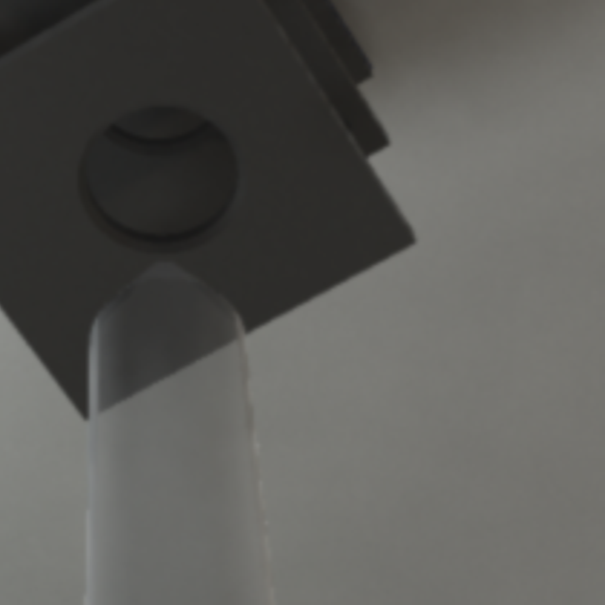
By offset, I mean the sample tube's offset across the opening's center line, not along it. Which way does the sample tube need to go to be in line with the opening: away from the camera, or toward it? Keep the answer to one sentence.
It needs to go toward the camera.

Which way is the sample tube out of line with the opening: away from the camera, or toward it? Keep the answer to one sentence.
It is out of line away from the camera.
